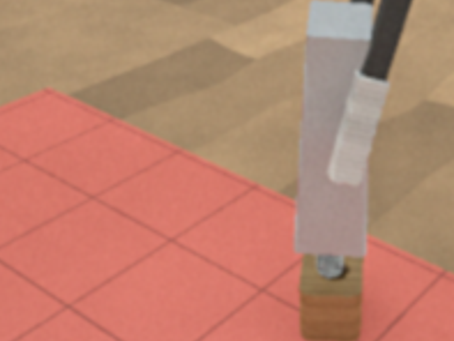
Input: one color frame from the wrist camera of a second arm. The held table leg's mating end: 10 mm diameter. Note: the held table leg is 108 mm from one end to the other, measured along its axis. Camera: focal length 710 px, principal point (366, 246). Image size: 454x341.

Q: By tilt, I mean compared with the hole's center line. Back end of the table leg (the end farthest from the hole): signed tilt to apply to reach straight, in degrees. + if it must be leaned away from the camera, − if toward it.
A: 12°
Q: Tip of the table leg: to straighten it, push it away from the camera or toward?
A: Toward
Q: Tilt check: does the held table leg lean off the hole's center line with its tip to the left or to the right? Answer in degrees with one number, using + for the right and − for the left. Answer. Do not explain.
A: -1
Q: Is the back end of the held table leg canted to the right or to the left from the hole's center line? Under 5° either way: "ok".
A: ok
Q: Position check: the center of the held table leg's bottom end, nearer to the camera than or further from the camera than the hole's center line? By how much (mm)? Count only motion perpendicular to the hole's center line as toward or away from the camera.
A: Nearer, 0.1 mm
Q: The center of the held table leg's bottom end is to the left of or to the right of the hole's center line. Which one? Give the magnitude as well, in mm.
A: Left, 1.8 mm
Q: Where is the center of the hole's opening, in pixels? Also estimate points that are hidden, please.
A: (334, 270)
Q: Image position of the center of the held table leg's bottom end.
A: (329, 268)
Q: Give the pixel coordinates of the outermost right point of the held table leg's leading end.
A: (342, 268)
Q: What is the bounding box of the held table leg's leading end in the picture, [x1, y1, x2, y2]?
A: [317, 258, 342, 277]
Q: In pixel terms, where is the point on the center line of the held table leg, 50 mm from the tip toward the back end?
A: (333, 174)
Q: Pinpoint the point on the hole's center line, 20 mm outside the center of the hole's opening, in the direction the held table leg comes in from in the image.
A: (334, 228)
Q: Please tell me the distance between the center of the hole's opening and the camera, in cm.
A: 27.5 cm
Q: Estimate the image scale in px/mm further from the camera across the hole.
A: 1.7
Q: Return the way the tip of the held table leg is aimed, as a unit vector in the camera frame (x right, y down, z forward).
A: [-0.07, 0.64, 0.76]
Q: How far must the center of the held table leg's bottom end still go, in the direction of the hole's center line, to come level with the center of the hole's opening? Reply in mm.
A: 1.1 mm
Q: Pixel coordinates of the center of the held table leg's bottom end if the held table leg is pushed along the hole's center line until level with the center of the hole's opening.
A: (329, 270)
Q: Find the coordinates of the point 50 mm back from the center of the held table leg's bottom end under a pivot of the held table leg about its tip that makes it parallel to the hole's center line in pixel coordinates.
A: (330, 156)
